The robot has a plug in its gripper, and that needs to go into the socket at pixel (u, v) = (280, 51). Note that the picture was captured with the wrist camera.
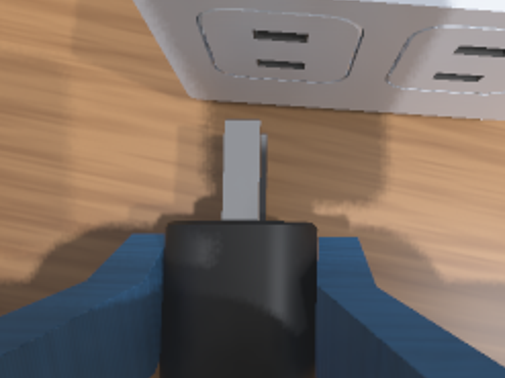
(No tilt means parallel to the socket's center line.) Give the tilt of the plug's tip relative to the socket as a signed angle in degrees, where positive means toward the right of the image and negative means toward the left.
-3°

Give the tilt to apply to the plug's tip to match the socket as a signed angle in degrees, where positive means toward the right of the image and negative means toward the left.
+3°

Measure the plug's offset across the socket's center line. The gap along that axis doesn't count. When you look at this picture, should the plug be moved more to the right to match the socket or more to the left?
right

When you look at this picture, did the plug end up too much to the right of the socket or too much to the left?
left

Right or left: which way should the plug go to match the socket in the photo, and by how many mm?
Right, 5 mm

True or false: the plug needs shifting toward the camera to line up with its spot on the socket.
True
